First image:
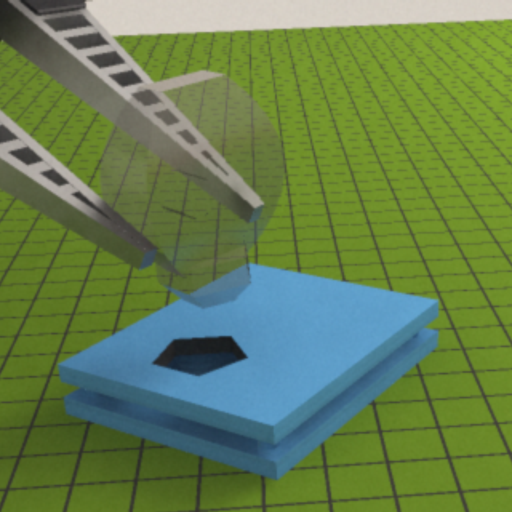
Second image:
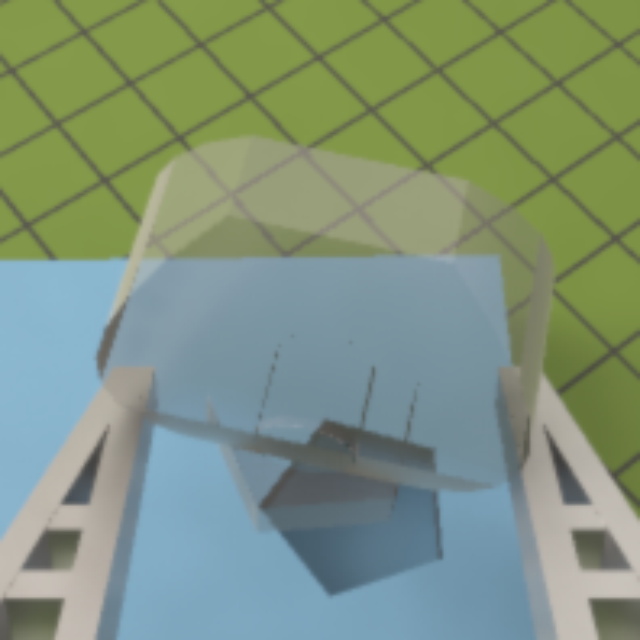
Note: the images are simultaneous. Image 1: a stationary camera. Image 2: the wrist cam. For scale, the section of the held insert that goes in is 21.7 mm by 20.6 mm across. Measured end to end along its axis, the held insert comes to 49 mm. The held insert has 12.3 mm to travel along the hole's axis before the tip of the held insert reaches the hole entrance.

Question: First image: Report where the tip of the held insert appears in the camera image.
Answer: x=210, y=296
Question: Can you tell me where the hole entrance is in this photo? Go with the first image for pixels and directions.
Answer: x=200, y=354
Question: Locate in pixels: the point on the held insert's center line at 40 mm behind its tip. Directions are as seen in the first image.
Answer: x=188, y=124
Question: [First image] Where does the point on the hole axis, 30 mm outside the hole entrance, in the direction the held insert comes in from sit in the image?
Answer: x=187, y=230
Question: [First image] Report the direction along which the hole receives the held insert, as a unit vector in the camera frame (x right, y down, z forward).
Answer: [0.03, 0.89, 0.46]
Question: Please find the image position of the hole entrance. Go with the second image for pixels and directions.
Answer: x=357, y=504
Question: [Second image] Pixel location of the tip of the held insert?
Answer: x=310, y=463
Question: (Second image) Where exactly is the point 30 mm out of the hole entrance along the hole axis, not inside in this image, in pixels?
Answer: x=371, y=388
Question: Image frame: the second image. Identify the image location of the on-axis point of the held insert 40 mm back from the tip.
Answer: x=340, y=264
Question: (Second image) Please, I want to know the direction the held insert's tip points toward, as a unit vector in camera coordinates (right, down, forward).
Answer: [-0.07, 0.50, 0.86]
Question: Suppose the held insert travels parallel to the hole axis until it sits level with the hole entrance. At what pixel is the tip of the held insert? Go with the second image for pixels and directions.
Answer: x=309, y=505
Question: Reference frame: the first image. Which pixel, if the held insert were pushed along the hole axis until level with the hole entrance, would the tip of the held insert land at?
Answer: x=215, y=344
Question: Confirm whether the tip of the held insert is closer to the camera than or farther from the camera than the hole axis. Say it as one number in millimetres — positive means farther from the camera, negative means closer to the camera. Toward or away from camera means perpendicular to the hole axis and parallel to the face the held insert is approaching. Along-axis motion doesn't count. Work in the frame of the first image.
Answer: 4.3
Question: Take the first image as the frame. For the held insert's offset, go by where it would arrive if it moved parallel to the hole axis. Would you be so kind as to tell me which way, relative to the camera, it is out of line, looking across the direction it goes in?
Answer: Away from the camera
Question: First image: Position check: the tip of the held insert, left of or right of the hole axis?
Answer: Right
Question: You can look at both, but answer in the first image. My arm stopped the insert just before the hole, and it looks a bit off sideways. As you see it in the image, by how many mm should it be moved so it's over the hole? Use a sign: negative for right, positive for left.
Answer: +3.6 mm
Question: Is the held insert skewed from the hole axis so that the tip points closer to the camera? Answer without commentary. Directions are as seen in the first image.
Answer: No
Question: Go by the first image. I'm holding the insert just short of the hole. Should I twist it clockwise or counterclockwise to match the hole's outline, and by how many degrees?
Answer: Counterclockwise, 13.3 degrees.
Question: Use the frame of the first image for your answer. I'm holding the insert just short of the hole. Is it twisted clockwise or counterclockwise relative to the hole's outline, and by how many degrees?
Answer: Clockwise, 13.3 degrees.
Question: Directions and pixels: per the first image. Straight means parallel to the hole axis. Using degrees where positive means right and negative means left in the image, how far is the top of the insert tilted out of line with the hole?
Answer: -1.7°
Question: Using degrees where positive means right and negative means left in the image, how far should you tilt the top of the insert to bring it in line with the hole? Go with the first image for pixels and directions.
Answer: 1.7°
